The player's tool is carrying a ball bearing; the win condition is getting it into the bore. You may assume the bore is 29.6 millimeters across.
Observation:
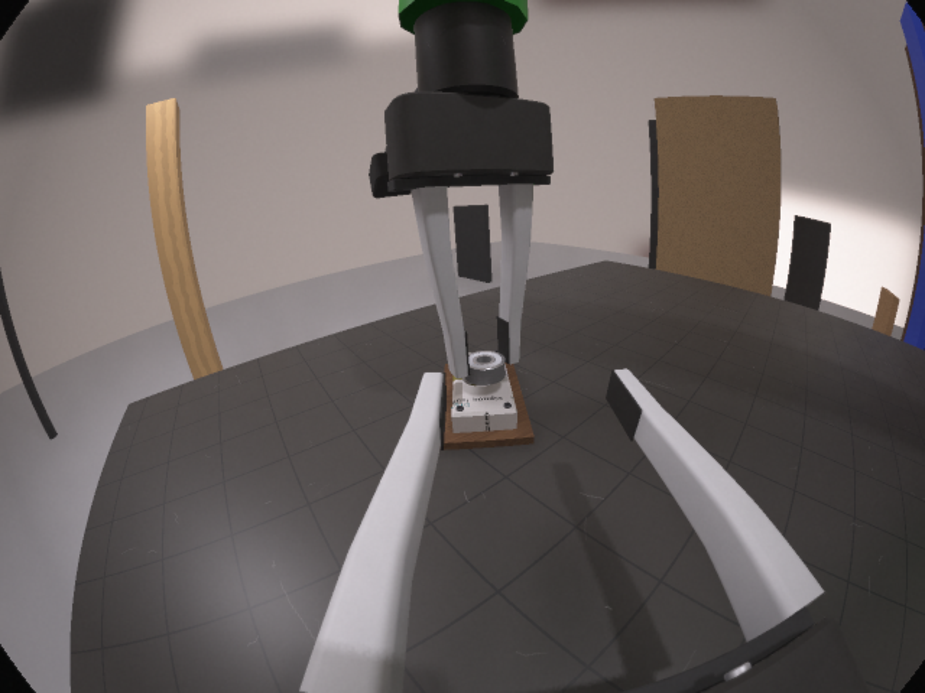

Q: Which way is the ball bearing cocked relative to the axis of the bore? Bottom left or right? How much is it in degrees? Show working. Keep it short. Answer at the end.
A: Bottom at (484, 374)
10 mm back along its center line: (484, 361)
If it were straight, that would be at (484, 361)
The difference has a component of 0.0 px right
At about 1.48 px/mm, that's 0.0 / 1.48 = 0.0 mm
Its top leans asin(0.0 / 10) = 0° that way
So: 0°
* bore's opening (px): (481, 376)
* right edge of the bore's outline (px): (501, 375)
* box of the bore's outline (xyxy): [462, 367, 501, 386]
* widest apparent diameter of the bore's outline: 39 px
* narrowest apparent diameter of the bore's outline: 19 px
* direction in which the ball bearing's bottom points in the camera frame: [0.06, 0.92, 0.40]
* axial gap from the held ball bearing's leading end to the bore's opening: 10.6 mm
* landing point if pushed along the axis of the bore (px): (485, 388)
